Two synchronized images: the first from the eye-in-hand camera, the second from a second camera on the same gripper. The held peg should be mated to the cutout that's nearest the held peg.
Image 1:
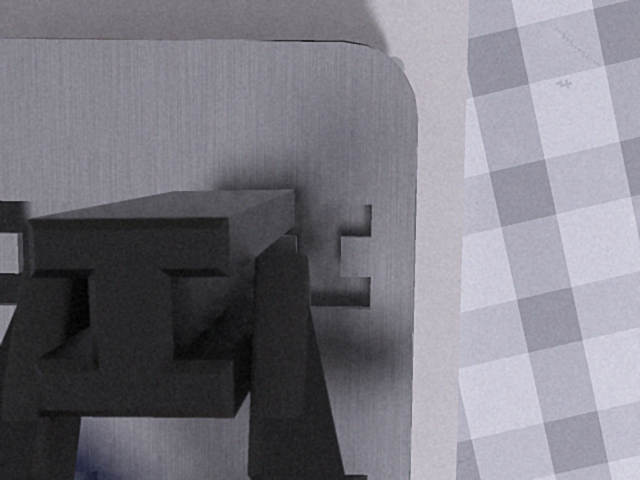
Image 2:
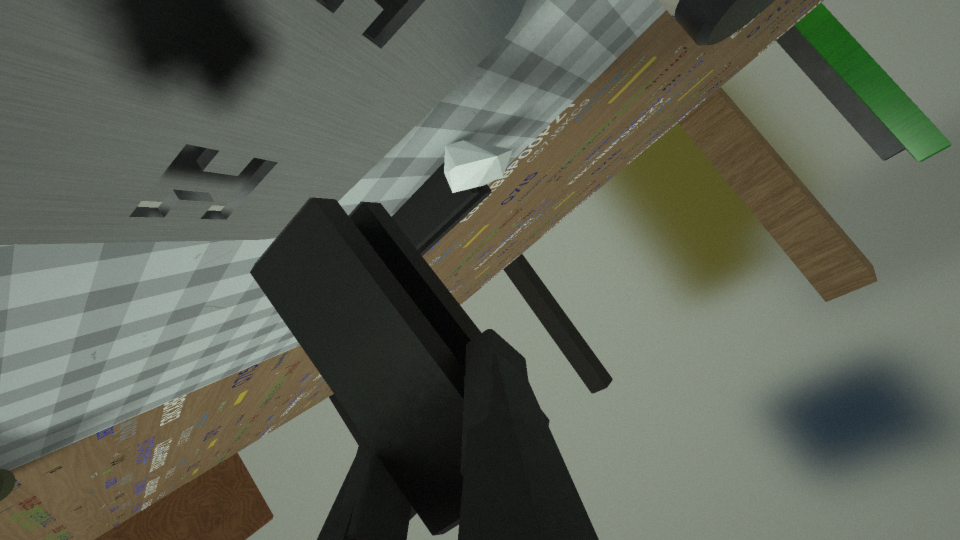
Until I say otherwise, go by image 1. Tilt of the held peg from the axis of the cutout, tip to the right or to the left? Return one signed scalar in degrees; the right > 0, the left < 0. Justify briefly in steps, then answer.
Tip at (236,249)
50 mm back along its center line: (167,295)
If it were straight, that would be at (191,296)
The difference has a component of 24.4 px to the left
At about 7.54 px/mm, that's 24.4 / 7.54 = 3.2 mm
Its rear end leans asin(3.2 / 50) = 4° that way, so its tip points to the right
Final answer: 4
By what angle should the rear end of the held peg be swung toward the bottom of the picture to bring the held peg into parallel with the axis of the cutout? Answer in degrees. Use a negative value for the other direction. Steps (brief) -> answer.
Tip at (236,249)
50 mm back along its center line: (167,295)
If it were straight, that would be at (191,296)
The difference has a component of 0.6 px toward the top of the picture
At about 7.45 px/mm, that's 0.6 / 7.45 = 0.1 mm
Its rear end leans asin(0.1 / 50) = 0° that way
Final answer: 0
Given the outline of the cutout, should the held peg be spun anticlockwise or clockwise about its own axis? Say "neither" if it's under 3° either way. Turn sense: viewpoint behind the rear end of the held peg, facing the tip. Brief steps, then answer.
Across its tip, its midline runs from (235,196) to (238,302)
Matched to the cutout, that would run from (236,196) to (236,302)
So it's rolled about 1° anticlockwise
Final answer: neither
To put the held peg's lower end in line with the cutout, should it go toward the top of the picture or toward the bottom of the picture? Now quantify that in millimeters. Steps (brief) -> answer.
Tip at (236,249), cutout at (318,256)
Gap along the axis ≈ 24.6 mm
Pushed straight in, it lands at (249,236)
Its miss has a component of 20.6 px toward the top of the picture
Scale that way ≈ 4.44 px/mm
Offset = 20.6 / 4.44 = 4.6 mm
Final answer: Down, 4.6 mm
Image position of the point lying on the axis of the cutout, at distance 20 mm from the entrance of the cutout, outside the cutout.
(316,269)
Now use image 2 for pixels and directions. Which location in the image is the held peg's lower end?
(317,231)
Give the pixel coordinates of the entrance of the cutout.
(209,187)
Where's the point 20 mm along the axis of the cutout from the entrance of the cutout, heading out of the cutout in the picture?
(251,255)
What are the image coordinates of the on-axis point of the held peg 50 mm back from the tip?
(450,411)
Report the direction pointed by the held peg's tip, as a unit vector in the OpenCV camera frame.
[-0.62, -0.77, 0.15]
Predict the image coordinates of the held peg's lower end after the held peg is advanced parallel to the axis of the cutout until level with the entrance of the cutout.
(262,147)
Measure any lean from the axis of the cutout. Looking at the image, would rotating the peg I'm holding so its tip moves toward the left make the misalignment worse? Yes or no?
Yes
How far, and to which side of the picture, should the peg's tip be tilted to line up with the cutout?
3° to the right
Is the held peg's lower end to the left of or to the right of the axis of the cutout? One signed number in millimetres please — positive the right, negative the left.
14.8
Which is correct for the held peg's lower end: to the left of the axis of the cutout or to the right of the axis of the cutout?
Right
